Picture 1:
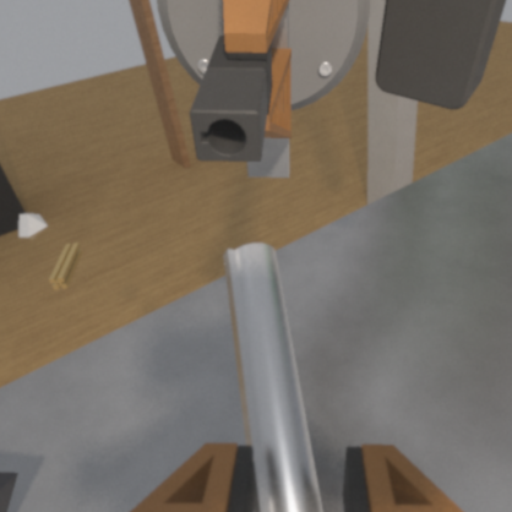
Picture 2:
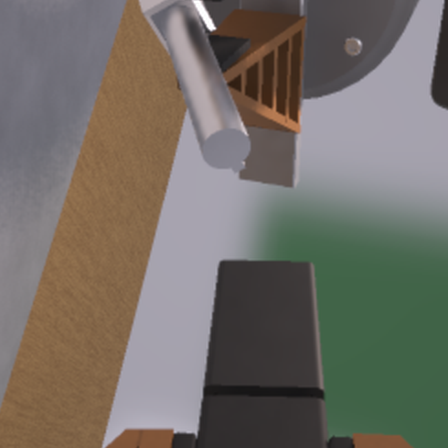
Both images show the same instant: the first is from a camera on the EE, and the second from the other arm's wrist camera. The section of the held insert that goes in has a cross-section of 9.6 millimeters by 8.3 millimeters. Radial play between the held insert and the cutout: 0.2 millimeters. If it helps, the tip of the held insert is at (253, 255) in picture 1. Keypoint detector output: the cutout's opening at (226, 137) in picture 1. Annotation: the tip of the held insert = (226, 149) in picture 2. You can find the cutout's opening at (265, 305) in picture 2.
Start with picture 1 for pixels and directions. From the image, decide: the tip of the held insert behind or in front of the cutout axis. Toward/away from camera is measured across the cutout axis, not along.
Behind

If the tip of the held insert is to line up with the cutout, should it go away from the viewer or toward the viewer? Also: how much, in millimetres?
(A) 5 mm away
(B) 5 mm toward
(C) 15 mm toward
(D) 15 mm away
B

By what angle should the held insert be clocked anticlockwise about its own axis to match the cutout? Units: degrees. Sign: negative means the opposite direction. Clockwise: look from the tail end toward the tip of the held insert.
26.4

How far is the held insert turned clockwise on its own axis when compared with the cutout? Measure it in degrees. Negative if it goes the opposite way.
26.4

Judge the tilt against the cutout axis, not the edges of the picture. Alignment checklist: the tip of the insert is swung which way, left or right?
left

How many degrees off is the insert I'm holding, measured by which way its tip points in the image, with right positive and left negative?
-14.3°

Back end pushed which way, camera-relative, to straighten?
Toward the camera.

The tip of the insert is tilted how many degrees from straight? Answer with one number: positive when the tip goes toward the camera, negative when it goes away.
+13.2°
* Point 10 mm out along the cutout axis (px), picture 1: (220, 162)
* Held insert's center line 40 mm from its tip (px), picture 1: (289, 488)
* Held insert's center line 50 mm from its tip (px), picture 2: (177, 14)
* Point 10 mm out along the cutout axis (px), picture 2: (266, 261)
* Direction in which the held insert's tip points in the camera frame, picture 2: [0.25, 0.63, -0.74]
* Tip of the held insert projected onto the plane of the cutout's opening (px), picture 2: (211, 253)
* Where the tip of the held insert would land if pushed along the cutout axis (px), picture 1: (264, 166)

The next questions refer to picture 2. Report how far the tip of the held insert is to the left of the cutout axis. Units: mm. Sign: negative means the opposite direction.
7

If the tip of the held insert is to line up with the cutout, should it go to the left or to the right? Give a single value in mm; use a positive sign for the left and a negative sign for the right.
-7
